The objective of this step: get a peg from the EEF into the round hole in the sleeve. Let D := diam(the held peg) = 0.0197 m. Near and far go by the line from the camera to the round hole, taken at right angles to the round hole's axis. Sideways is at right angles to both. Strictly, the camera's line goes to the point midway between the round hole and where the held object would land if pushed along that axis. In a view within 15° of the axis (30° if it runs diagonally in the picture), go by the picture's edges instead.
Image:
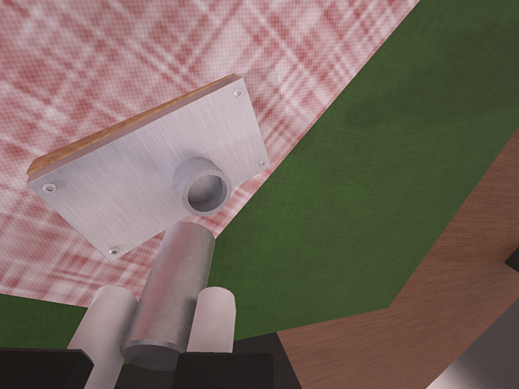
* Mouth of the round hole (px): [208, 193]
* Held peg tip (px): [190, 237]
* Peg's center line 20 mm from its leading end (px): [178, 281]
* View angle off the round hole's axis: 34.4°
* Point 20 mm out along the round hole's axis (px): [224, 214]
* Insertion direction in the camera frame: [-0.49, -0.45, 0.75]
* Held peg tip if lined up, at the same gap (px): [228, 220]
